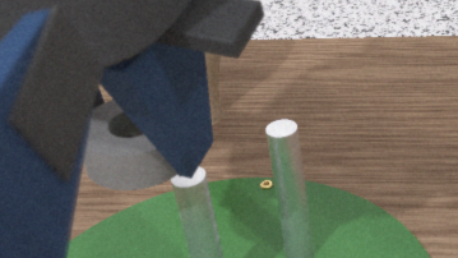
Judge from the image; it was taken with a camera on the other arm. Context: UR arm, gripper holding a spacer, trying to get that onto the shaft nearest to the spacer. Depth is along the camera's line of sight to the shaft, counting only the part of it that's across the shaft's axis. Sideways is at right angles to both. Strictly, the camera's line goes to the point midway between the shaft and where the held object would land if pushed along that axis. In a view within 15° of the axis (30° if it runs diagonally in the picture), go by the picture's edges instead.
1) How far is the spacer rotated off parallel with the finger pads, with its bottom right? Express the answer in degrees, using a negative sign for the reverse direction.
0
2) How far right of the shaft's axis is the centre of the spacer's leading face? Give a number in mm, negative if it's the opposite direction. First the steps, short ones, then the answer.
Bottom at [140, 156], shaft at [188, 176]
Gap along the axis ≈ 13.0 mm
Pushed straight on, it lands at [149, 188]
Its miss has a component of 41.0 px left
Scale that way ≈ 3.1 px/mm
Offset = 41.0 / 3.1 = 13.2 mm
=> -13.2
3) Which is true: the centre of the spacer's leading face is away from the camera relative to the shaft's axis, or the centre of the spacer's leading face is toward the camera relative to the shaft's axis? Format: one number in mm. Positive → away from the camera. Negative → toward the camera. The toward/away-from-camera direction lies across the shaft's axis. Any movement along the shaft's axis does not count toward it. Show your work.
Bottom at [140, 156], shaft at [188, 176]
Gap along the axis ≈ 13.0 mm
Pushed straight on, it lands at [149, 188]
Its miss has a component of 1.3 px toward the camera
Scale that way ≈ 1.72 px/mm
Offset = 1.3 / 1.72 = 0.8 mm
=> -0.8
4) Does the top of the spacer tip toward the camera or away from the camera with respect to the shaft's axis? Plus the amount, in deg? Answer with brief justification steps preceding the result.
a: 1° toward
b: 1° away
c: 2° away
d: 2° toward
If it were straight, the spacer would be seen about 57° from end-on
It's seen about 55° from end-on
Its top leans 57 - 55 = 2° toward the camera, so its bottom points away from the camera
=> d
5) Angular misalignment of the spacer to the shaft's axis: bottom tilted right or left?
left
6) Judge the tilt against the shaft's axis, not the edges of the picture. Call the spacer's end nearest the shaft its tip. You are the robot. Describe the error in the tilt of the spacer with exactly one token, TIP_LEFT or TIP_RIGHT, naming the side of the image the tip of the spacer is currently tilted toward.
TIP_LEFT
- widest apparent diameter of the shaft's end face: 35 px
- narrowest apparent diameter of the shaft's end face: 20 px
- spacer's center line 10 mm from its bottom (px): [135, 131]
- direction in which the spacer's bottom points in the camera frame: [0.01, 0.86, 0.52]
